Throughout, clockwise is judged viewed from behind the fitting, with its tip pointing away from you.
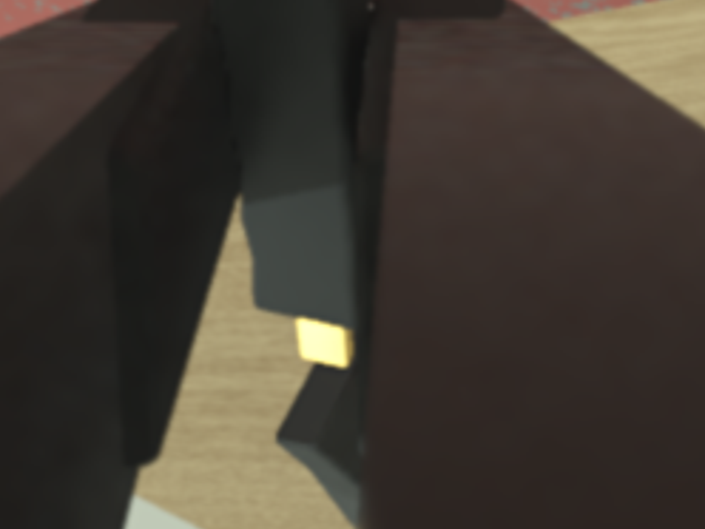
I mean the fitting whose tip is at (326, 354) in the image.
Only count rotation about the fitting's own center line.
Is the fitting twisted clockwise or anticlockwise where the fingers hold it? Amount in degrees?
15.0° clockwise

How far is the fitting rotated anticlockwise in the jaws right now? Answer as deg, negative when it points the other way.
-15.0
